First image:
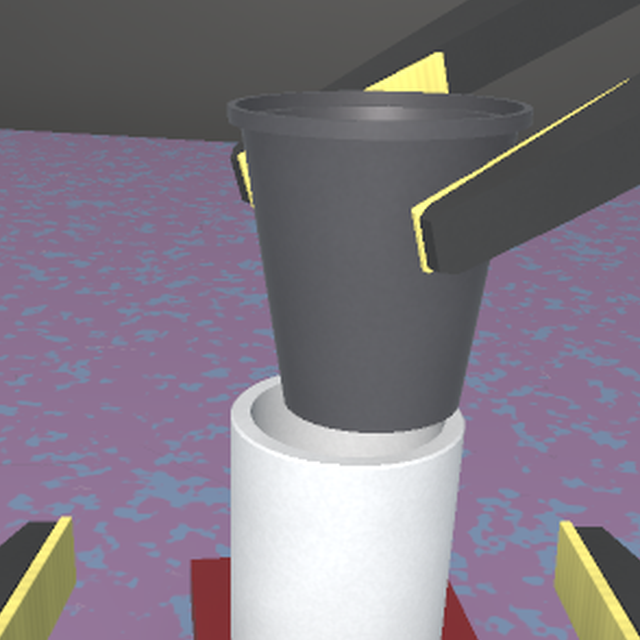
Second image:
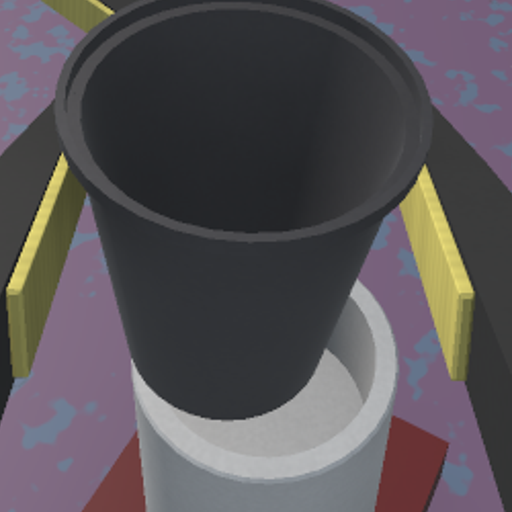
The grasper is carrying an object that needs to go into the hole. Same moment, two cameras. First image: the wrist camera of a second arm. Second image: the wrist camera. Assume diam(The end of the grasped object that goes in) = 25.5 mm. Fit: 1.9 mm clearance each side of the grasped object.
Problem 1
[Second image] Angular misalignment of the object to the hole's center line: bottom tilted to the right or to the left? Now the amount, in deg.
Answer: 3° left
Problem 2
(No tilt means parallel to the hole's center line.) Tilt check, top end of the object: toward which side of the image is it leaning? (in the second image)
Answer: Right
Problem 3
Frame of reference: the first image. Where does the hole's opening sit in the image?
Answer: [347, 412]
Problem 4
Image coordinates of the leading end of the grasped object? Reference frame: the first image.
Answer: [371, 398]
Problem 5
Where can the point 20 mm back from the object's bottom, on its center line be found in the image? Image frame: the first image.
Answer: [374, 263]
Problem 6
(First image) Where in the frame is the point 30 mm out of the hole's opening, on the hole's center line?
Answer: [358, 216]
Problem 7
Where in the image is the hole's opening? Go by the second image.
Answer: [265, 348]
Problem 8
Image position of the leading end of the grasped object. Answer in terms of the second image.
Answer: [225, 327]
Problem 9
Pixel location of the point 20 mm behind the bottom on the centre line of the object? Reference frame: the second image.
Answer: [234, 225]
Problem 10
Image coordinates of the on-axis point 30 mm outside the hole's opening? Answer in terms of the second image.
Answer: [270, 194]
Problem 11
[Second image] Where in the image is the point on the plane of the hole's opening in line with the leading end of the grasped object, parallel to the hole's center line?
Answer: [226, 347]
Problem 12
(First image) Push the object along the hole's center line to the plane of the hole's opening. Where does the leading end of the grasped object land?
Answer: [369, 425]
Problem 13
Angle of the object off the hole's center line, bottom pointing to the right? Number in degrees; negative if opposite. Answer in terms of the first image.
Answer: 2
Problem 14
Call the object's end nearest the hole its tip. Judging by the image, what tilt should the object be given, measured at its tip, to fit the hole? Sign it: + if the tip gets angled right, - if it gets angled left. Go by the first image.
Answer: -2°
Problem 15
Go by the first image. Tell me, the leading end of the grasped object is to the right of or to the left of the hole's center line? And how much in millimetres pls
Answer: 3.3 mm right
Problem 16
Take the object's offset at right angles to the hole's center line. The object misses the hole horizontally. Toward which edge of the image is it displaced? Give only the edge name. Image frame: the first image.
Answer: right
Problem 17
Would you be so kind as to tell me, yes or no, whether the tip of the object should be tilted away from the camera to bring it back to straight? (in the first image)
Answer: Yes
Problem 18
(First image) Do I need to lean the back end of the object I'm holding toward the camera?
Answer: Yes.
